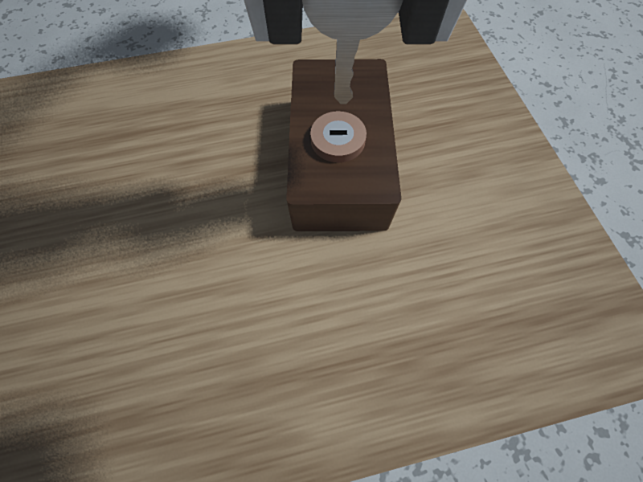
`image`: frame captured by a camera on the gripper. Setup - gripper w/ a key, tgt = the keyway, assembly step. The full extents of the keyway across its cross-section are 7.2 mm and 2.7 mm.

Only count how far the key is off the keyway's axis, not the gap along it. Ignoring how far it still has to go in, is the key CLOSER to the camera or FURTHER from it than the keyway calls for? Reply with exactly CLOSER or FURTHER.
CLOSER
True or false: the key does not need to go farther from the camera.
False
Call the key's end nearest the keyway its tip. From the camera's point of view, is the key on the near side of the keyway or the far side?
The near side.
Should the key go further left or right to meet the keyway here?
left
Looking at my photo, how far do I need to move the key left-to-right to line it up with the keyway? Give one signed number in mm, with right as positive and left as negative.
-1.1 mm
